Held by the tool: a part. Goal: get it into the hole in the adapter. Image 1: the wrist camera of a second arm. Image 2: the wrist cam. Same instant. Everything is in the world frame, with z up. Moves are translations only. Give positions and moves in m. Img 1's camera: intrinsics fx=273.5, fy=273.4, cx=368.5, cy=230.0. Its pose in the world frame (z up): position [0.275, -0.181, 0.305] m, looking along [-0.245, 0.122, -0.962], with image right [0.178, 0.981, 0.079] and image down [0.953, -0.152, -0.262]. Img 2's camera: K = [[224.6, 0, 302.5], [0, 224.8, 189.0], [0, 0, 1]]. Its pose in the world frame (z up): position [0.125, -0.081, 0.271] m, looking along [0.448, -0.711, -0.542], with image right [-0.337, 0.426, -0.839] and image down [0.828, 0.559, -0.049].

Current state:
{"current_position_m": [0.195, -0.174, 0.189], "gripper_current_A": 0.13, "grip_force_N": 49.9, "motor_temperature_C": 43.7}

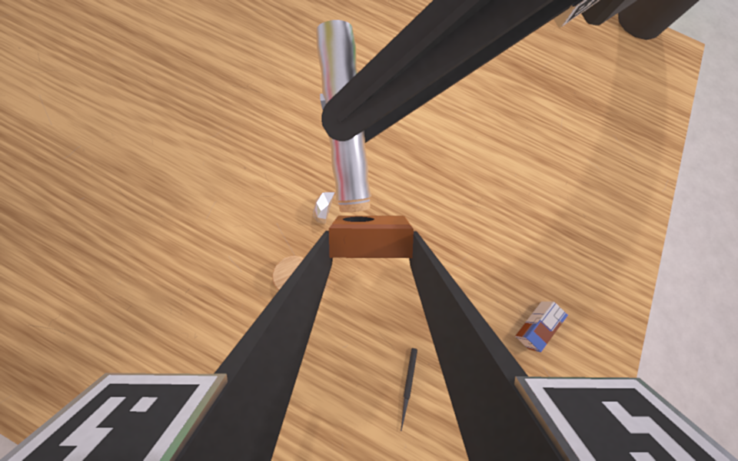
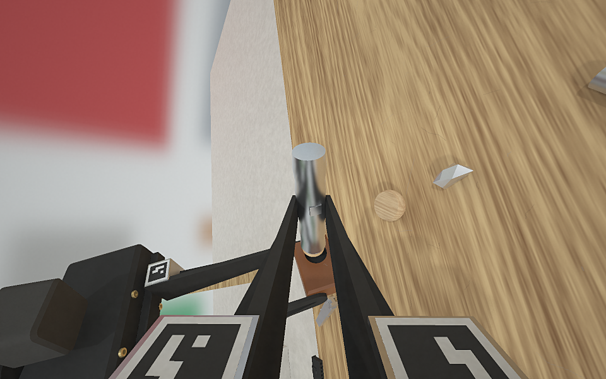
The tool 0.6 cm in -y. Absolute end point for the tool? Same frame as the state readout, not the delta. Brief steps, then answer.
Now at [0.195, -0.174, 0.189]
Move by [0.000, -0.006, 0.000]
x: 0.195 + 0.000 = 0.195
y: -0.174 - 0.006 = -0.180
z: 0.189 + 0.000 = 0.189
Answer: [0.195, -0.180, 0.189]
